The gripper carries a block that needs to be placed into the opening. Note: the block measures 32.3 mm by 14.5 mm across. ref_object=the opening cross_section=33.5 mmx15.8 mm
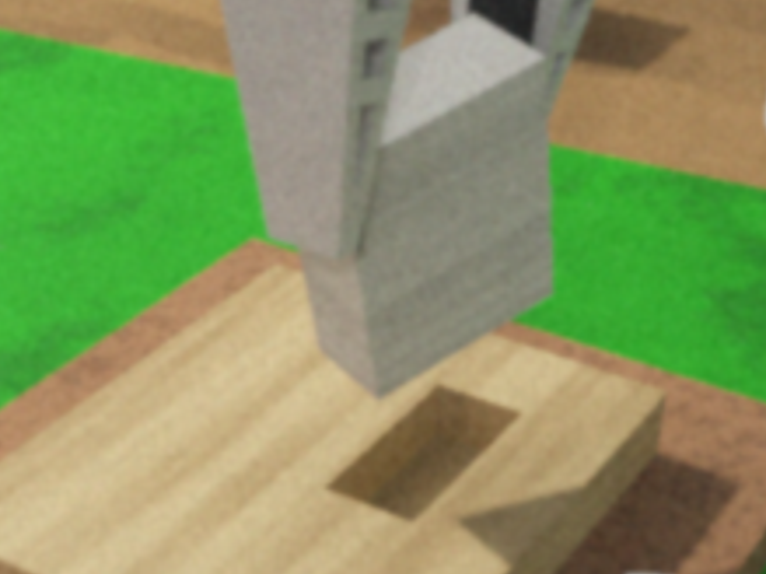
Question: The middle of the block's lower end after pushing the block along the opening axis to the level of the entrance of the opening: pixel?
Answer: [433, 442]
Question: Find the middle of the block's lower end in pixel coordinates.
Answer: [436, 322]
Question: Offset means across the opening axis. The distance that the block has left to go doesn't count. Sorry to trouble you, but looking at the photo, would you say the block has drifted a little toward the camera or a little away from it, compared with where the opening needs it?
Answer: away
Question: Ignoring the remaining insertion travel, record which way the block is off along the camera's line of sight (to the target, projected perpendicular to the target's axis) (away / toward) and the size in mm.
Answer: Away, 2.0 mm
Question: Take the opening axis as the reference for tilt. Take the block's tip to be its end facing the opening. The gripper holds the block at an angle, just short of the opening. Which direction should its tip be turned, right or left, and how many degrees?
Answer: Left, 6 degrees
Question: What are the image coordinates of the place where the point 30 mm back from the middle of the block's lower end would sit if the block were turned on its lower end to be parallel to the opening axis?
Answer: [441, 121]
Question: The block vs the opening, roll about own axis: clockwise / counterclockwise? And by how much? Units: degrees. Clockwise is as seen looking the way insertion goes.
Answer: clockwise, 21 degrees
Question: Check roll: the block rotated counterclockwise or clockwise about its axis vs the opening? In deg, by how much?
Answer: clockwise, 21 degrees
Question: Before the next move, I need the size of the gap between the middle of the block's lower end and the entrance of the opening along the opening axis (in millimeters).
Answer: 21.1 mm
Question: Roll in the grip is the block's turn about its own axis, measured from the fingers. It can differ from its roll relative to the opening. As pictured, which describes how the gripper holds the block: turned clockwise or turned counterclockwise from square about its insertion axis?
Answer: It's held turned clockwise from square.
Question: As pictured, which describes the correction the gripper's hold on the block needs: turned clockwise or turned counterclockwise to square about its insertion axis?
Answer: It needs to be turned counterclockwise.
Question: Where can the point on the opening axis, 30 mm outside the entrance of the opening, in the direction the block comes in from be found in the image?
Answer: [430, 273]
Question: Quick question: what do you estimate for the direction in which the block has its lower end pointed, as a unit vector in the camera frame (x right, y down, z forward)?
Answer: [0.10, 0.60, 0.80]
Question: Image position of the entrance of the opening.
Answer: [426, 449]
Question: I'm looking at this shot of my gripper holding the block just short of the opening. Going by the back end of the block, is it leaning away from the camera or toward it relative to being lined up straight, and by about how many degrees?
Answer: Toward the camera, 11°
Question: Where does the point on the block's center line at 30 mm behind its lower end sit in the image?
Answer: [416, 144]
